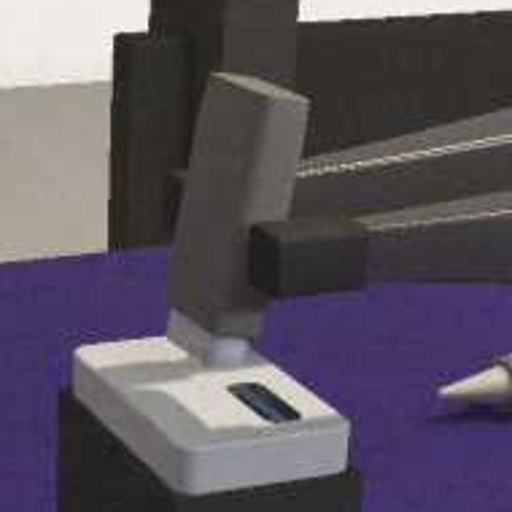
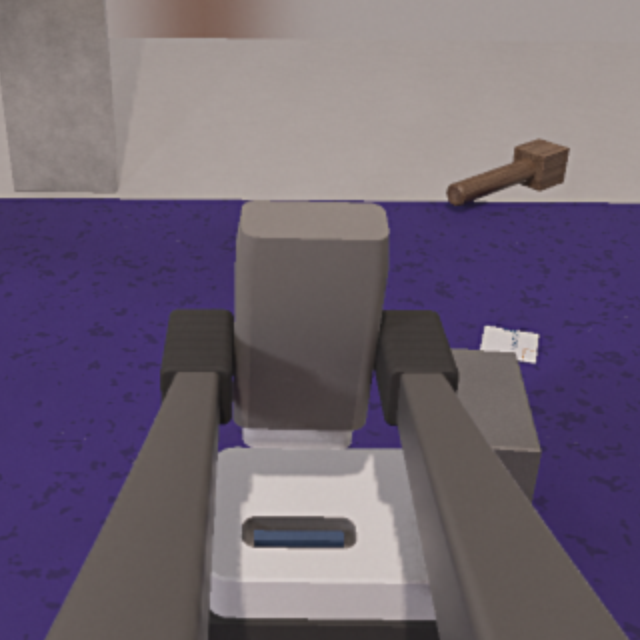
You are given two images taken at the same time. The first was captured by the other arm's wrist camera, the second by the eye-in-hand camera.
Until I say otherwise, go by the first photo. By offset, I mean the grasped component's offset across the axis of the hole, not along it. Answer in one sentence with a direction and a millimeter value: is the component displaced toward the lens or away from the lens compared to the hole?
It is displaced 6.4 mm toward the lens.

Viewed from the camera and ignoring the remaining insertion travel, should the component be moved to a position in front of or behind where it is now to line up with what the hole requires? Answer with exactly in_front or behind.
behind

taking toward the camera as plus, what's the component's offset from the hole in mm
+6.4 mm

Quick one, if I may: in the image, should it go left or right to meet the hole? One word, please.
right

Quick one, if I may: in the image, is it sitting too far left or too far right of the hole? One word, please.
left

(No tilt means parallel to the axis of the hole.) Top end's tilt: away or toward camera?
away

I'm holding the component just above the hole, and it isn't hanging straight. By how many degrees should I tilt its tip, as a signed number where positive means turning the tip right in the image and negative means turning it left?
9°

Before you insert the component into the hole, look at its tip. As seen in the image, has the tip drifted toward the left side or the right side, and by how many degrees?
The left side, 9 degrees
